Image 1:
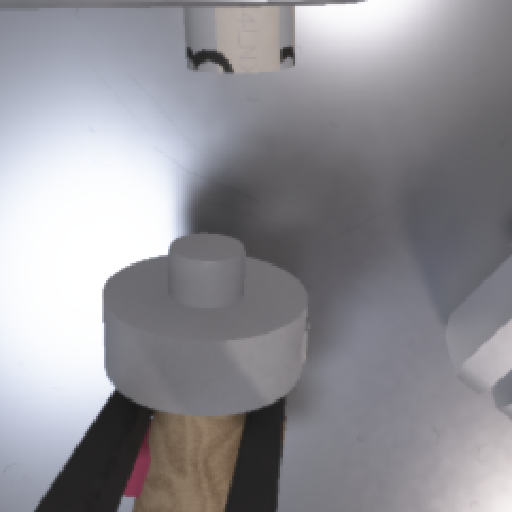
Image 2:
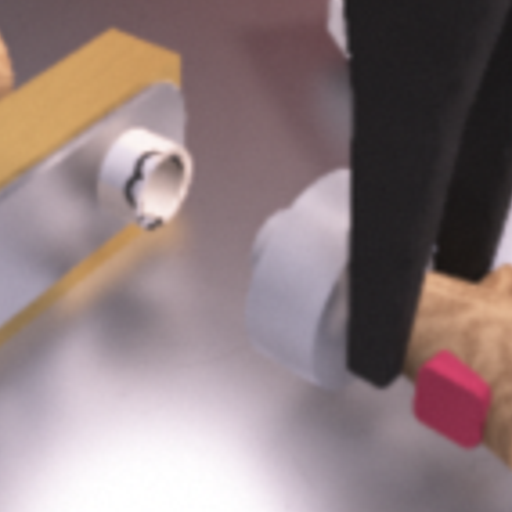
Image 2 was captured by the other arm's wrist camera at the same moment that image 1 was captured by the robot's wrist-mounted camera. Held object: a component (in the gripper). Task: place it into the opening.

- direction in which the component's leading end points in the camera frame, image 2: [-0.77, -0.45, 0.46]
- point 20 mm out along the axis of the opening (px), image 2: [250, 227]
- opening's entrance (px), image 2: [164, 188]
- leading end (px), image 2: [272, 242]
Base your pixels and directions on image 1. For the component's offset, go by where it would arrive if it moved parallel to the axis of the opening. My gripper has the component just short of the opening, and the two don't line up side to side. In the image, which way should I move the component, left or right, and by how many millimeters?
Right, 7 mm
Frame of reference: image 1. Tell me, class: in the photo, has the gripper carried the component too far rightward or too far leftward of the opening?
It has carried it too far leftward.
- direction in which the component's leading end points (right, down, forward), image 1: [0.07, -0.88, -0.46]
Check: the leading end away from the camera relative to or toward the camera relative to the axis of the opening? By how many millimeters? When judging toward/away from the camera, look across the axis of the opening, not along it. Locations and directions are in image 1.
4 mm toward
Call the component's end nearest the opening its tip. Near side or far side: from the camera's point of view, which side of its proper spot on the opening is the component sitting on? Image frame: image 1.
Near side
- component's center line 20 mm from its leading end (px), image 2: [363, 291]
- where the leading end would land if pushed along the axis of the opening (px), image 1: [197, 69]
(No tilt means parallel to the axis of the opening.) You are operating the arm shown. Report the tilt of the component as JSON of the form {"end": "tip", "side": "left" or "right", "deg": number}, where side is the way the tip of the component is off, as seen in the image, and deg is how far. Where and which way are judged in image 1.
{"end": "tip", "side": "right", "deg": 5}
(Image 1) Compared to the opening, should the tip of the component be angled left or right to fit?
Left.
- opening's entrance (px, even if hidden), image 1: [241, 65]
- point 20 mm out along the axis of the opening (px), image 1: [245, 188]
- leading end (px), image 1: [207, 246]
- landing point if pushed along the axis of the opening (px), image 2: [143, 184]
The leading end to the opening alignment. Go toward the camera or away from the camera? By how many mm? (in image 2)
8 mm away
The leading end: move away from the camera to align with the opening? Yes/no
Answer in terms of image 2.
yes
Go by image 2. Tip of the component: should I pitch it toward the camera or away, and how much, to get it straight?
Toward, 3°
